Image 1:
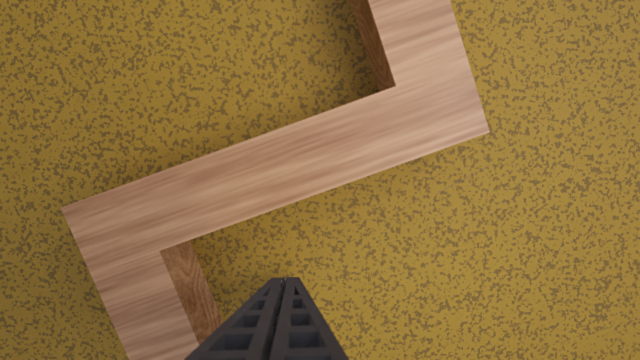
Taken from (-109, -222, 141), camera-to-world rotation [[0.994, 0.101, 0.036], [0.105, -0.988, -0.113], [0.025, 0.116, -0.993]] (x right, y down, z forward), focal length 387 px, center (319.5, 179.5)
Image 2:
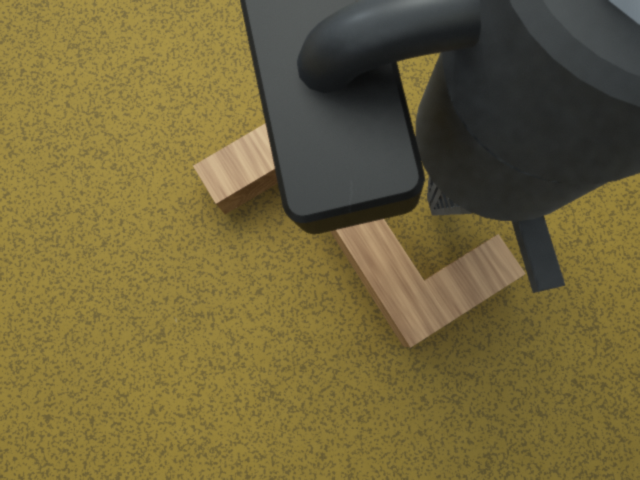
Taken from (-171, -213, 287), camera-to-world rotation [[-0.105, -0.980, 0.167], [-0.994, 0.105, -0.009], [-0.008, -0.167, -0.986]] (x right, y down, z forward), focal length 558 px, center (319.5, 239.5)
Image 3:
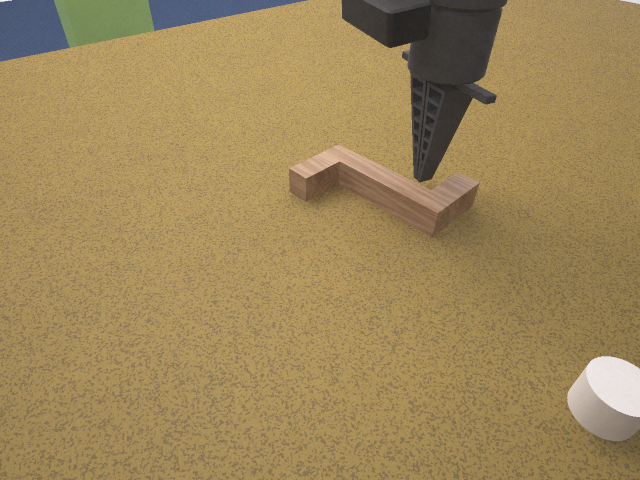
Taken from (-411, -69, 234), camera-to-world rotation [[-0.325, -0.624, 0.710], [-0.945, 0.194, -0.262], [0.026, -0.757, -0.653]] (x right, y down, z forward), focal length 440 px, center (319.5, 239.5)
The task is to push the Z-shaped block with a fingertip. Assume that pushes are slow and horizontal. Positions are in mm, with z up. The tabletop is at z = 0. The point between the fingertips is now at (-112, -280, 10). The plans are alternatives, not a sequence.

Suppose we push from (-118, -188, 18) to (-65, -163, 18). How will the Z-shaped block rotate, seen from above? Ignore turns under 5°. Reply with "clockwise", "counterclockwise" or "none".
clockwise

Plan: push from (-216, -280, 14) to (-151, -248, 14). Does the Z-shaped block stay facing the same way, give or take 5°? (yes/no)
yes

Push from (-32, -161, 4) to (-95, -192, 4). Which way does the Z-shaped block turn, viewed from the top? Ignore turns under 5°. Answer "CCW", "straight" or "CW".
CCW

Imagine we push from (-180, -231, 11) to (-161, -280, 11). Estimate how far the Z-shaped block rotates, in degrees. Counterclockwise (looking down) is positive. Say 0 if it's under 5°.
26

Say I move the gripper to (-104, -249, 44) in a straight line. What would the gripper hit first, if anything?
Nothing

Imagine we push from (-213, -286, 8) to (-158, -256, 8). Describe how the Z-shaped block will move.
It slides along with almost no turn.
